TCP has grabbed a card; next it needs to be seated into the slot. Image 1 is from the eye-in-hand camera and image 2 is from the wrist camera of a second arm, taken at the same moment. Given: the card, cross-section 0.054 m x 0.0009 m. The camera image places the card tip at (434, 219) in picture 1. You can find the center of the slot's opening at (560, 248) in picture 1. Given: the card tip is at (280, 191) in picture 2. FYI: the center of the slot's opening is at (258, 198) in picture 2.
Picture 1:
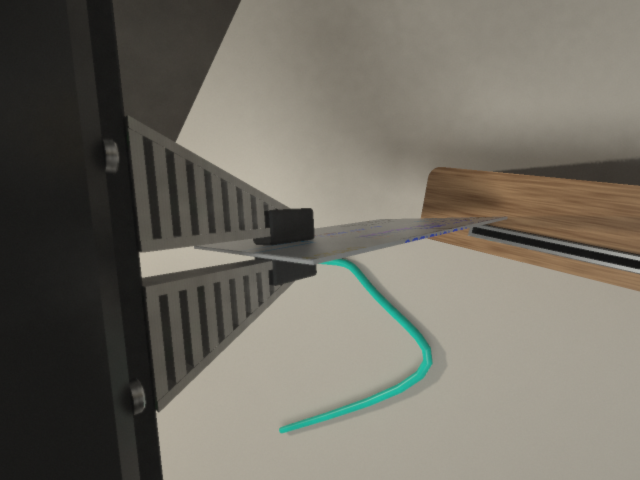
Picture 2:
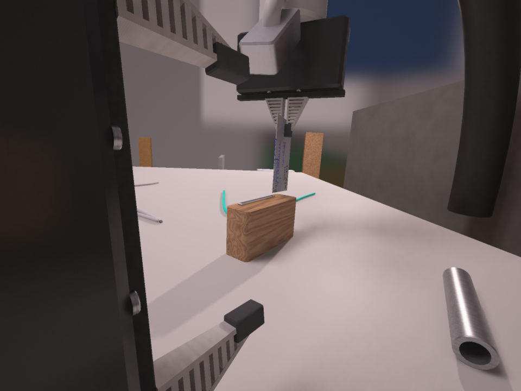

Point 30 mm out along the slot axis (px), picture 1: (542, 262)
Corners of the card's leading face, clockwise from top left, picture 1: (382, 219), (503, 216), (503, 219), (382, 221)
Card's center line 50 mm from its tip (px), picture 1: (346, 234)
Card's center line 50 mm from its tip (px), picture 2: (283, 150)
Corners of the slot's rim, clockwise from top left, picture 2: (240, 203), (271, 195), (273, 195), (242, 203)
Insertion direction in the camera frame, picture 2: [-0.05, 0.98, 0.21]
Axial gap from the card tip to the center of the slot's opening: 3 mm
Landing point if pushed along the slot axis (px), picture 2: (280, 193)
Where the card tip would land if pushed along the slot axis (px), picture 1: (437, 218)
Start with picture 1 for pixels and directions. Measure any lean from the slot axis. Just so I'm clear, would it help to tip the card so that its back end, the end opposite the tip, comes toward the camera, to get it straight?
Yes
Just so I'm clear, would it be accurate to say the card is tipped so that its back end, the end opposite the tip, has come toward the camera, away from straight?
No
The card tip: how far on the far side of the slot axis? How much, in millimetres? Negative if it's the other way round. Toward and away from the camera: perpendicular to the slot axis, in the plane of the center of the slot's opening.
+36
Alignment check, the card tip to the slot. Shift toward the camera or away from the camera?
Toward
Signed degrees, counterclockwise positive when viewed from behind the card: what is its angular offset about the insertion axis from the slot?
+13
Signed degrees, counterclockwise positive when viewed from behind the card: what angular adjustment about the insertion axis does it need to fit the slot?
-13
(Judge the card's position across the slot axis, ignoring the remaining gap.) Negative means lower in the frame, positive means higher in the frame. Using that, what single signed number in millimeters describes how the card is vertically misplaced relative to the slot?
+22 mm
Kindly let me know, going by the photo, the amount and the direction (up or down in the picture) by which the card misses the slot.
Up, 22 mm
